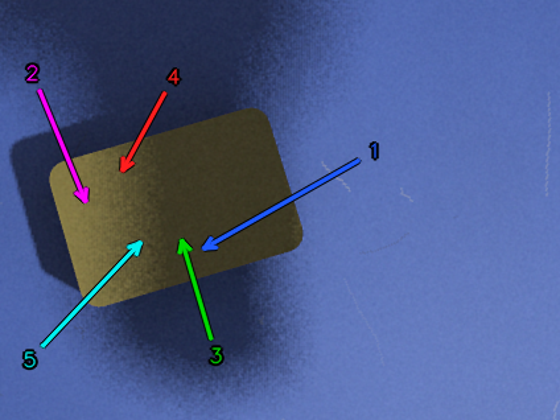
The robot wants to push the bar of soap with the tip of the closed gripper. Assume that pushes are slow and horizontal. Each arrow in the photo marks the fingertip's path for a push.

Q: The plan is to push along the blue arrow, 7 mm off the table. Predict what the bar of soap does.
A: It slides, and turns clockwise by about 25° (seen from above).
